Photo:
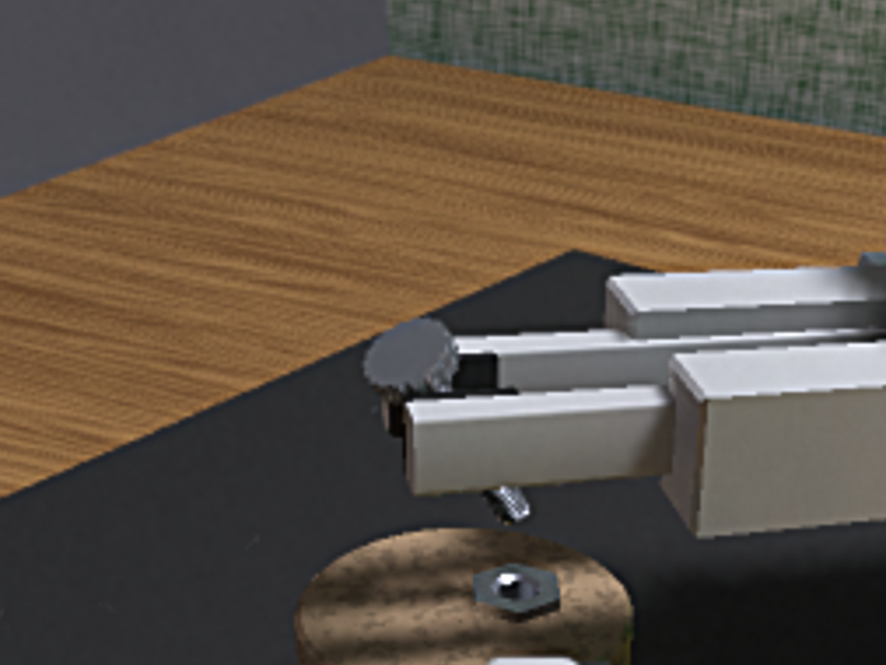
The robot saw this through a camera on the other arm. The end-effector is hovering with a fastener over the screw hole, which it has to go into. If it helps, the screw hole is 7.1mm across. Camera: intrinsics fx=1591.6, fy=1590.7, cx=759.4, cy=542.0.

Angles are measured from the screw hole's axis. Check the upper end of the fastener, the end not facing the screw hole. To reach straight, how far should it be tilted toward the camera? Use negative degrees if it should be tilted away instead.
-21.8°
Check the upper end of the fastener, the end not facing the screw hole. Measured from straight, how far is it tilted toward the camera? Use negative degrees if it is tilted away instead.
21.8°
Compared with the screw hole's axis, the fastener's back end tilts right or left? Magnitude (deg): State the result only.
24.1° left
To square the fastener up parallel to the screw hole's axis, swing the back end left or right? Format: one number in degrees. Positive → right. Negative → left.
24.1
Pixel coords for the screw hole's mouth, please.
x=516, y=587
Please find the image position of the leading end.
x=513, y=512
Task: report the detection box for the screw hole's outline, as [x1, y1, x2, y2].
[496, 576, 536, 597]
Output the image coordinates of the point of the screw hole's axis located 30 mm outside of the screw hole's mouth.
x=519, y=434
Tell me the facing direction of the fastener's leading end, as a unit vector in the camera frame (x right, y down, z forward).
[0.29, 0.58, 0.76]
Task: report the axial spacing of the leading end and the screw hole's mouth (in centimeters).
1.53
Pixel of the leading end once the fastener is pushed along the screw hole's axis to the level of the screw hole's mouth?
x=512, y=588
